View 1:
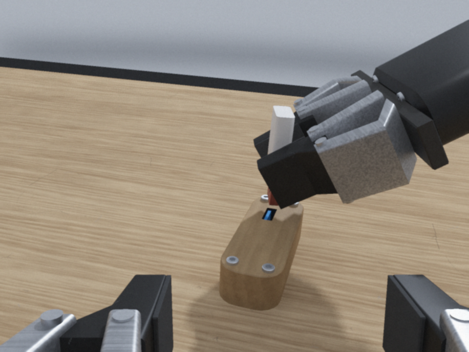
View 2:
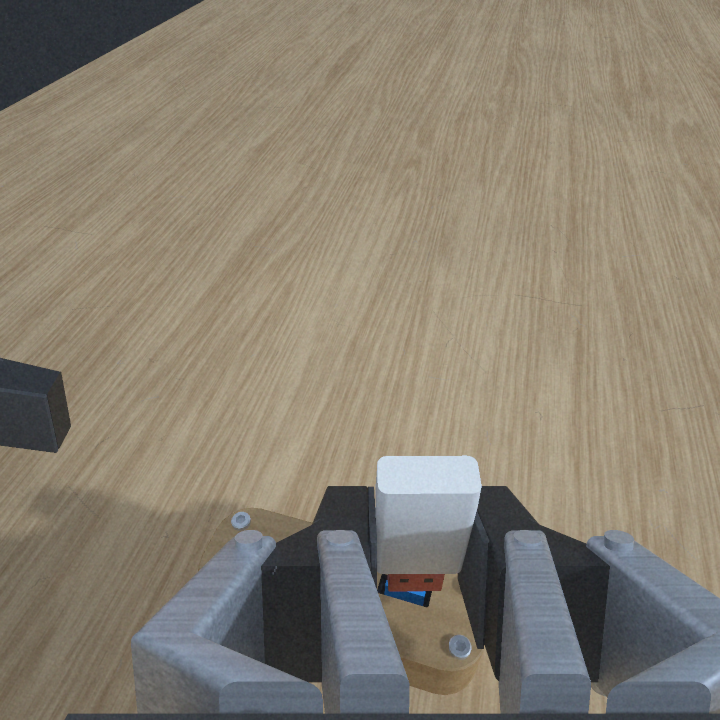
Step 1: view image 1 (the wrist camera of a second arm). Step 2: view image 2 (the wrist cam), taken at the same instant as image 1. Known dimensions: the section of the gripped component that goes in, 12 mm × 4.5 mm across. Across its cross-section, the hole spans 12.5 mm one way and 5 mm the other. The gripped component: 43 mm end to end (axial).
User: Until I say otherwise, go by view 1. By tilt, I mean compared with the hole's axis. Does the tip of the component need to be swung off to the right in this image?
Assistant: Yes.
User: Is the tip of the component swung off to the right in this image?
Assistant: No.
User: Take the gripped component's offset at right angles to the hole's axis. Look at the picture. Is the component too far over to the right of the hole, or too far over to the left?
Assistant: right
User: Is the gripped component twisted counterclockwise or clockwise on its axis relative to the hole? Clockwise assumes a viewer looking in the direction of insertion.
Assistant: Counterclockwise
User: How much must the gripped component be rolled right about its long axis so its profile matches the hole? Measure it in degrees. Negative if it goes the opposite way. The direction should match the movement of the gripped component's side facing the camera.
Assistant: -17
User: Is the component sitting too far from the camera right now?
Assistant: Yes
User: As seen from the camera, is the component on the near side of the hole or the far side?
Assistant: far
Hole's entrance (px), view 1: x=269, y=214
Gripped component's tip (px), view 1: x=272, y=199
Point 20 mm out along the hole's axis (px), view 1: x=272, y=175
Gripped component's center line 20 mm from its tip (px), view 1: x=277, y=160
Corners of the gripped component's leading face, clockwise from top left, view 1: x=267, y=194, x=276, y=194, x=278, y=206, x=269, y=205
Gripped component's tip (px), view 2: x=414, y=581
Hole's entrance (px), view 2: x=404, y=590
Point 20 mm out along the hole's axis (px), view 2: x=409, y=547
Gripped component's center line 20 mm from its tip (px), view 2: x=419, y=538
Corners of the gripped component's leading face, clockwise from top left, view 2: x=387, y=572, x=439, y=572, x=441, y=591, x=388, y=591
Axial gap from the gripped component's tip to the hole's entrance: 0.007 m
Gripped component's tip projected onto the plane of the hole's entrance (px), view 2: x=412, y=595
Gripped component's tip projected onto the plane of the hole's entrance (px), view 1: x=271, y=212
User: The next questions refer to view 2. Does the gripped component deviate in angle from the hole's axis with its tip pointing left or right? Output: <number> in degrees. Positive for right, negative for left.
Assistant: 0
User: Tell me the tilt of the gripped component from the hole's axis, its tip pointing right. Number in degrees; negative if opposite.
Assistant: 0
